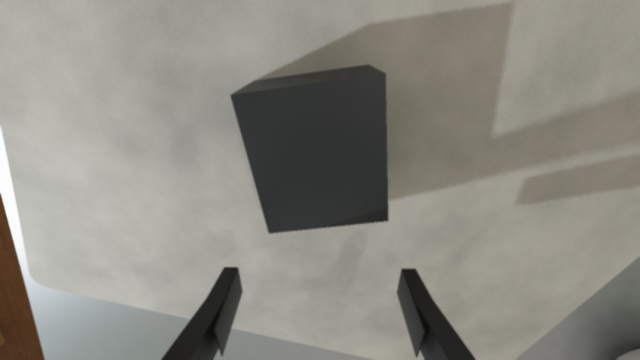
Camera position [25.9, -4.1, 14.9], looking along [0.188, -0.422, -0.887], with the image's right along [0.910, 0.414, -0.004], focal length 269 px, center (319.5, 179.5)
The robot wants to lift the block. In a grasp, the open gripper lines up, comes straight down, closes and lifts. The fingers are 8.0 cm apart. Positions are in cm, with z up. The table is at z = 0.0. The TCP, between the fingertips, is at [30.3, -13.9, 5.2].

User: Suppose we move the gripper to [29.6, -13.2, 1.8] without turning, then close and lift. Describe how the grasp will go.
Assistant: The fingers miss it, and close on air.
